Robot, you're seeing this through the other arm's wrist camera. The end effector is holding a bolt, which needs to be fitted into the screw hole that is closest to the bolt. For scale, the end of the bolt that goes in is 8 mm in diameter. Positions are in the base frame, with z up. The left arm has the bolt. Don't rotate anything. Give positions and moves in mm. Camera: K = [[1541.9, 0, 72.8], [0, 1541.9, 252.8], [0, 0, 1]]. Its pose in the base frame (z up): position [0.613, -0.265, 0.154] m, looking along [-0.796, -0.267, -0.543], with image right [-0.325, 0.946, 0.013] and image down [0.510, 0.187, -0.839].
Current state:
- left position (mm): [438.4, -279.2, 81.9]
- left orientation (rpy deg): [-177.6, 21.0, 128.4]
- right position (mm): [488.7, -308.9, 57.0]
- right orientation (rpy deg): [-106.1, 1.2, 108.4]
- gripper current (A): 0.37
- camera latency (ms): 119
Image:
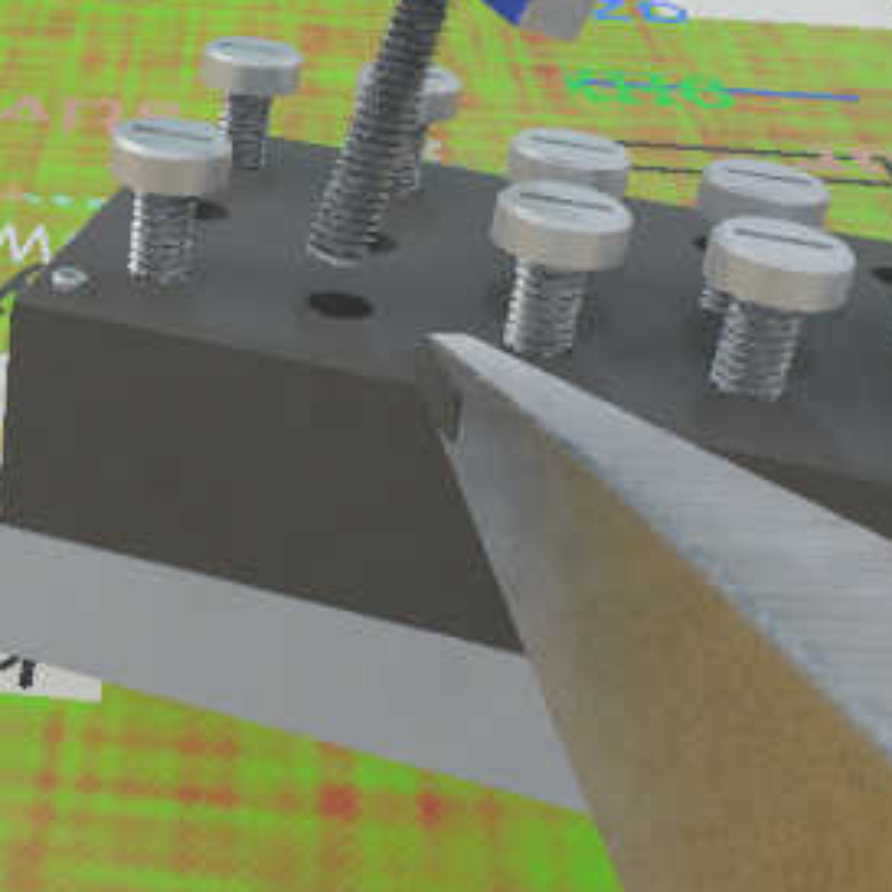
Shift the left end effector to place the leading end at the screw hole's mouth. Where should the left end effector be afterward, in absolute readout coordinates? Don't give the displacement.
[441.4, -277.3, 77.2]
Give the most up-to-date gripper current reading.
0.37 A
